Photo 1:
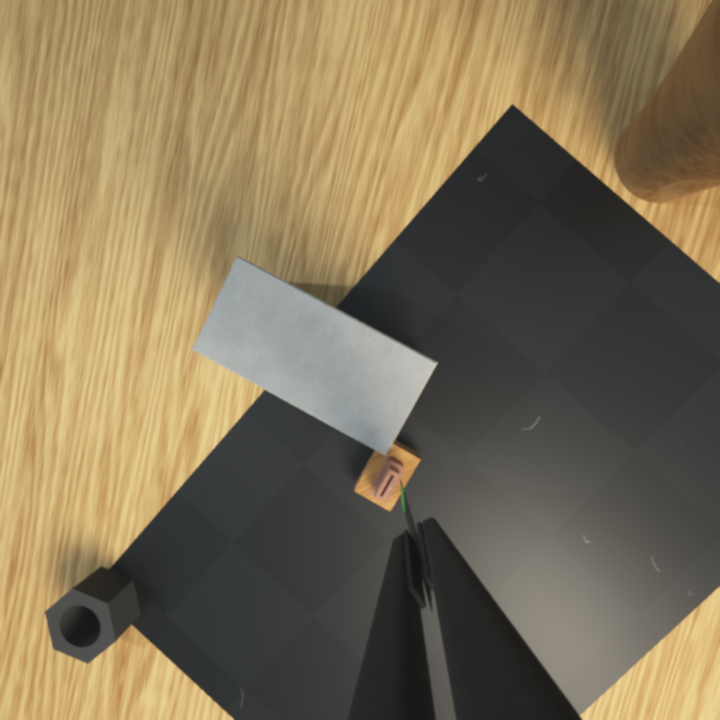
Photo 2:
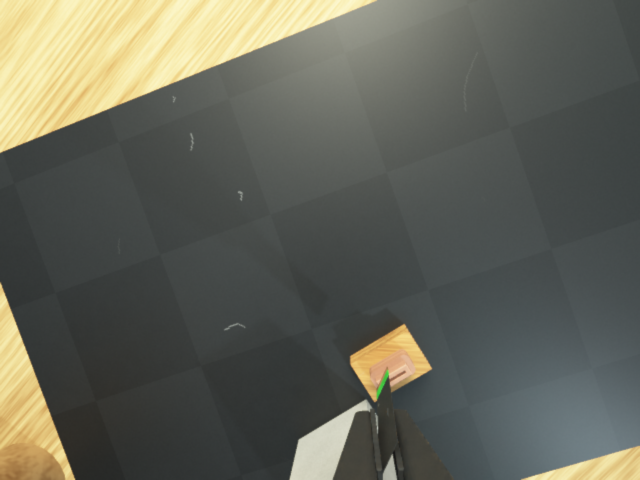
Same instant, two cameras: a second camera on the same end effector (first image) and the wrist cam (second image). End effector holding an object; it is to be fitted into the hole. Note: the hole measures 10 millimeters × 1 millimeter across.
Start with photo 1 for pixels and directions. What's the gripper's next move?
Tilt the object's rear end 5° left and 3° toward the camera, pivoting on its tip. Twist it 33° clockwise, as seen from its rear end. Shift the object 5.7 mm left. Then slide it straight in.
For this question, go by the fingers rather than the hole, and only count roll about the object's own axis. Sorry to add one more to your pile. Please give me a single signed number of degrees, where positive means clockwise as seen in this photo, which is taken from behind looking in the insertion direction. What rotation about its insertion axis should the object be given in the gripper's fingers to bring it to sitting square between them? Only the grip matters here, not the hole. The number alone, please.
-29
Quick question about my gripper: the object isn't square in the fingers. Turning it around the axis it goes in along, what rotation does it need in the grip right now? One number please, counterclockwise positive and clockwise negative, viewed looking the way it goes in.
29°
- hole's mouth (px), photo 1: [387, 485]
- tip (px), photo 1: [401, 490]
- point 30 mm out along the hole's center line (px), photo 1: [386, 520]
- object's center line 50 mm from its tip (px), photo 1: [426, 577]
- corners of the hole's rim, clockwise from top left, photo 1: [391, 474], [393, 476], [382, 496], [380, 495]
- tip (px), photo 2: [382, 378]
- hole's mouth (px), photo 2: [394, 378]
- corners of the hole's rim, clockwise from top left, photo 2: [382, 383], [404, 370], [406, 373], [383, 386]
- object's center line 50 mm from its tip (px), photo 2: [387, 446]
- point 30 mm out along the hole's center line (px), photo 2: [405, 419]
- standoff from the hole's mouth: 5.5 mm
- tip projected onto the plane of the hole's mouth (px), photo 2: [380, 372]
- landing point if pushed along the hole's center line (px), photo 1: [400, 485]
